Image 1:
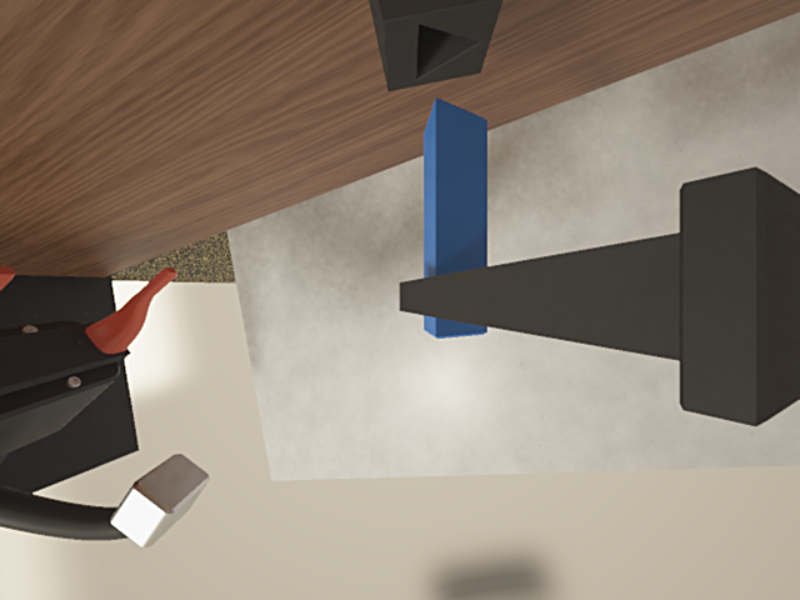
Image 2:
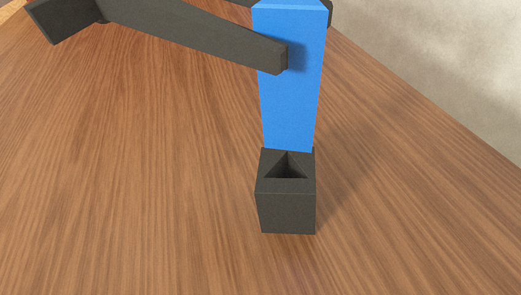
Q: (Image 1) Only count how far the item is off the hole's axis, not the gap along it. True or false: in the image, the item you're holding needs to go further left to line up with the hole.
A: False
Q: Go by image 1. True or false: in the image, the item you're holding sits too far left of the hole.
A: True
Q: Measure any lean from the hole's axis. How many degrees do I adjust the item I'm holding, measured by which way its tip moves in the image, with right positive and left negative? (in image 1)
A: -12.2°
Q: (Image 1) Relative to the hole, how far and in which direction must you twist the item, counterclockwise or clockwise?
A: Twist it 5.4° counterclockwise.
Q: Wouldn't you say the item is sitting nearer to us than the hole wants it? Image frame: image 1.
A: No
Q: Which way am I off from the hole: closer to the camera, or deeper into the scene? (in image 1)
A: Deeper into the scene.
